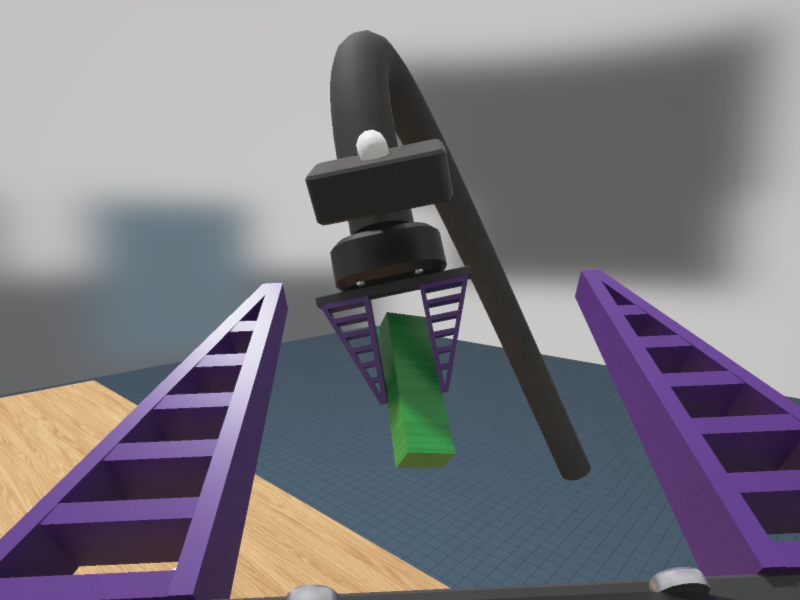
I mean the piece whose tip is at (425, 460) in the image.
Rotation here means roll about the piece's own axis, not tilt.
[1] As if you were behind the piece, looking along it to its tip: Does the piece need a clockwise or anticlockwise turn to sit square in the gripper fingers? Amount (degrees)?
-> Clockwise, 30°
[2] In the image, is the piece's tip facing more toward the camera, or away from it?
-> Toward
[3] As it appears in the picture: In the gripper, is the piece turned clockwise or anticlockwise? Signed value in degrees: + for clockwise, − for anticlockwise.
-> +30
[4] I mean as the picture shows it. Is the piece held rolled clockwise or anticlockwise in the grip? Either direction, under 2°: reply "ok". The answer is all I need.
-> Clockwise
